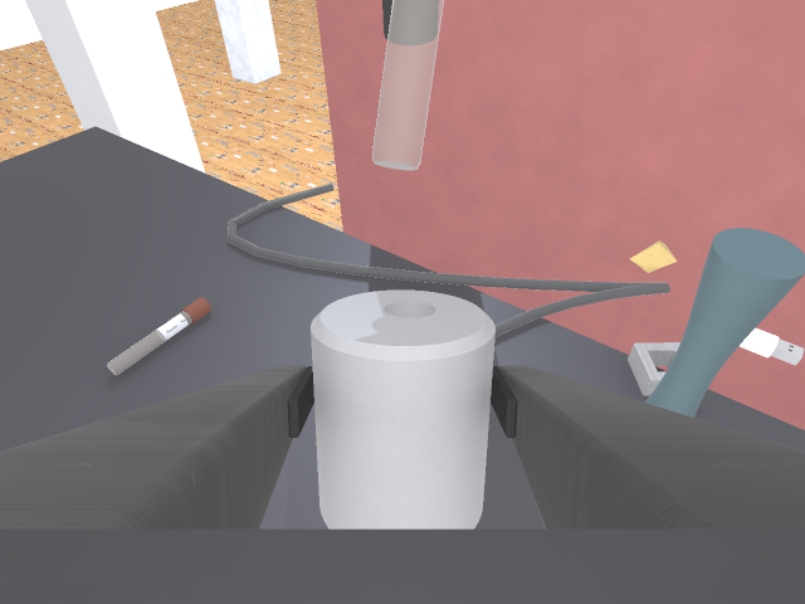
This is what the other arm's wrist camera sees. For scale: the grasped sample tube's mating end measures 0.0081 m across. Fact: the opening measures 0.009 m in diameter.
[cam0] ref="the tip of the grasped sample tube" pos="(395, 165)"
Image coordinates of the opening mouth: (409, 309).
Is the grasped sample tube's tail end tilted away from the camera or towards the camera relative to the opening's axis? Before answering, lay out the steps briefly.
If it were straight, the grasped sample tube would be seen about 87° from end-on
It's seen about 98° from end-on
Its tail end leans 98 - 87 = 11° away from the camera, so its tip points towards the camera
Answer: Away

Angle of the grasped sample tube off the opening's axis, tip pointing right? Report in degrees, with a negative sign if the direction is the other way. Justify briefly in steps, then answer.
Tip at (395, 165)
20 mm back along its center line: (413, 39)
If it were straight, that would be at (396, 30)
The difference has a component of 17.0 px right
At about 6.39 px/mm, that's 17.0 / 6.39 = 2.7 mm
Its tail end leans asin(2.7 / 20) = 8° that way, so its tip points left
Answer: -8

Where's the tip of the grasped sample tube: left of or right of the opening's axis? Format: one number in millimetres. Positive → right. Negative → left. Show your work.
Tip at (395, 165), opening at (409, 309)
Gap along the axis ≈ 23.8 mm
Pushed straight in, it lands at (394, 303)
Its miss has a component of 15.1 px left
Scale that way ≈ 5.67 px/mm
Offset = 15.1 / 5.67 = 2.7 mm
Answer: -2.7

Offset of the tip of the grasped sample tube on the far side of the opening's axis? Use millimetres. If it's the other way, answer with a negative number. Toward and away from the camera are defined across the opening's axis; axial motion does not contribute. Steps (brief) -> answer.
Tip at (395, 165), opening at (409, 309)
Gap along the axis ≈ 23.8 mm
Pushed straight in, it lands at (394, 303)
Its miss has a component of 5.7 px away from the camera
Scale that way ≈ 1.81 px/mm
Offset = 5.7 / 1.81 = 3.1 mm
Answer: 3.1

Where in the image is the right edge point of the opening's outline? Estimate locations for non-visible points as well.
(435, 309)

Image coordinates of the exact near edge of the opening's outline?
(410, 317)

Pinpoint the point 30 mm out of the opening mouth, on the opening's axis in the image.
(412, 126)

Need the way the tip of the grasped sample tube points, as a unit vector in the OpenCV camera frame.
[-0.14, 0.98, 0.11]

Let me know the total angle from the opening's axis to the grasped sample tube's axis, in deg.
14 degrees
